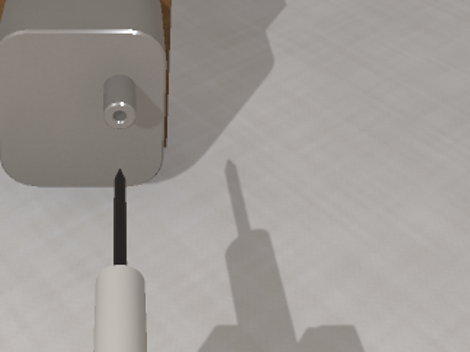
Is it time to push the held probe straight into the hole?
No. Tilt the held probe's tail end 2 degrees further from the camera, pivoting on its tip. Then guide it straight in.
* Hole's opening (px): (119, 117)
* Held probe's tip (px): (119, 169)
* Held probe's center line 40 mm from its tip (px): (120, 328)
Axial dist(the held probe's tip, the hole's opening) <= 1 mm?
No
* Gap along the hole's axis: 17.3 mm
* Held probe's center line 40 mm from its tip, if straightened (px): (120, 334)
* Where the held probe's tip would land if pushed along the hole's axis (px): (119, 117)
